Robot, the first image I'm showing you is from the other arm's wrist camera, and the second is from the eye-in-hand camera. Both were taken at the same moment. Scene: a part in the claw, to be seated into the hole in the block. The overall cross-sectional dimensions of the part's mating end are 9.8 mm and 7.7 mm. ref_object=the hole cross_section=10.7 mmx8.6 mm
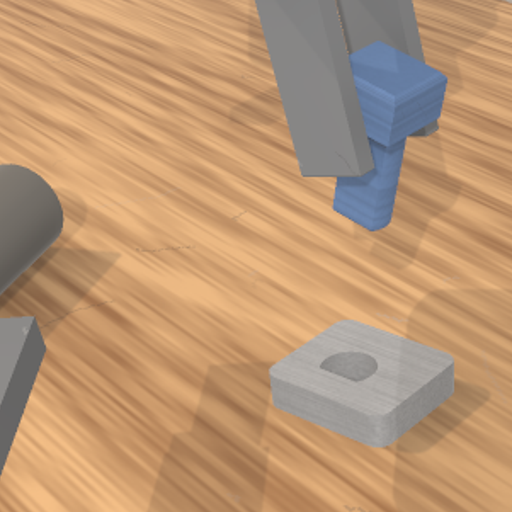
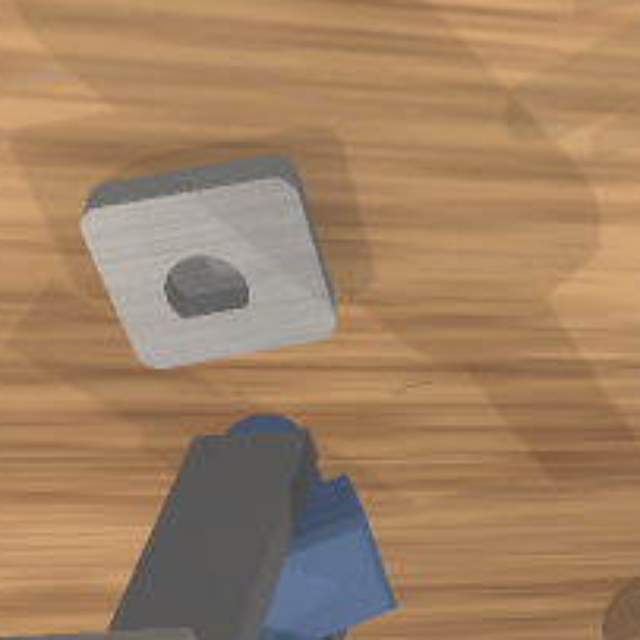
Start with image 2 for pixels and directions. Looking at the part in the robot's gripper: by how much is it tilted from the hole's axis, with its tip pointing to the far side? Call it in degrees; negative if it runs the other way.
6
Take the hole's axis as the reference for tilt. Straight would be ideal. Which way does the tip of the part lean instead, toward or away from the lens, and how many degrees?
Away from the lens, 6°
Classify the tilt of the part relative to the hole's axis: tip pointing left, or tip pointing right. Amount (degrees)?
13° left
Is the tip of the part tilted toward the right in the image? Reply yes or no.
no
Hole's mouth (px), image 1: [348, 366]
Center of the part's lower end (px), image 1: [361, 216]
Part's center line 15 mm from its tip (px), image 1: [375, 135]
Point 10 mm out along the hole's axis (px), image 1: [345, 319]
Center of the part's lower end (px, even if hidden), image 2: [261, 448]
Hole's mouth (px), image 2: [207, 292]
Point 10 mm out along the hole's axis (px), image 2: [202, 332]
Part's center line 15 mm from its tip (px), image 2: [291, 525]
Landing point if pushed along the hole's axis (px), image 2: [267, 298]
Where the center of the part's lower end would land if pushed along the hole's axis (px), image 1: [371, 384]
